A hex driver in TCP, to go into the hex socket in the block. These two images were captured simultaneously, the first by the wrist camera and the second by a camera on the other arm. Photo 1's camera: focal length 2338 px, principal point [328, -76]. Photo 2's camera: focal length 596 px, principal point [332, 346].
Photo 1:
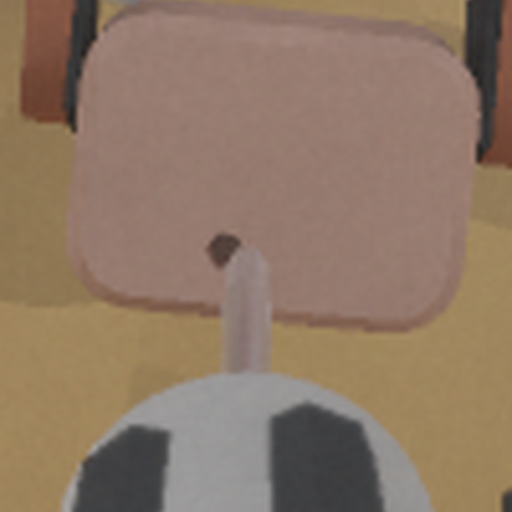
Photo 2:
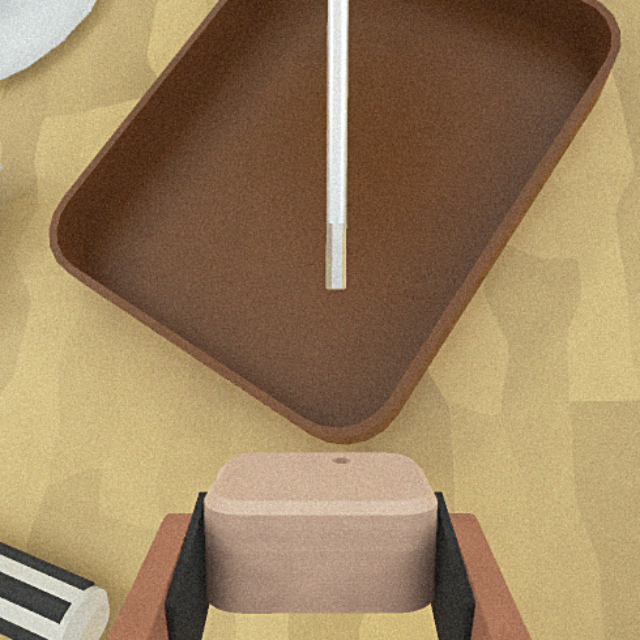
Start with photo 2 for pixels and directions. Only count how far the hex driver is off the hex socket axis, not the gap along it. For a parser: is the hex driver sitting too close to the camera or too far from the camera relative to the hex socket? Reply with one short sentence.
It is too close to the camera.
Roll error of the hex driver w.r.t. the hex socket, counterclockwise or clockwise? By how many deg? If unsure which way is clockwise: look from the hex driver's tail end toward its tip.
Can't tell exactly from this view: probably between 4.0 degrees clockwise and 27.0 degrees counterclockwise. I'd look again from closer, or from another side.
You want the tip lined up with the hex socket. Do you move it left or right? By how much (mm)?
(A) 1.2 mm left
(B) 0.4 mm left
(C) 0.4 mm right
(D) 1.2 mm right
D
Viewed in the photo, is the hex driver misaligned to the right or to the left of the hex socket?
Left
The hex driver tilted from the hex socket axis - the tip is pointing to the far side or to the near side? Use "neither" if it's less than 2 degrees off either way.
neither
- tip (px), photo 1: [247, 266]
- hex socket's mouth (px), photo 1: [225, 251]
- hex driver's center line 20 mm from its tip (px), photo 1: [246, 337]
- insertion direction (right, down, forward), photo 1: [-0.04, -0.06, 1.00]
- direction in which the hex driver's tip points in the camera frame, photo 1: [-0.03, -0.09, 1.00]
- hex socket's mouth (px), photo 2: [341, 460]
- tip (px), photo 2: [335, 289]
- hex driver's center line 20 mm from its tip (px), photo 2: [336, 158]
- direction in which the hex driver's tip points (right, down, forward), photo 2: [-0.01, 1.00, 0.10]
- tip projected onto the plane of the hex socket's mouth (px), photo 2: [334, 470]
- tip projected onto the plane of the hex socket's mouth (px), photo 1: [246, 195]
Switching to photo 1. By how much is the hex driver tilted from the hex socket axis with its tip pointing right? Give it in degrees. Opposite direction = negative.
0.1
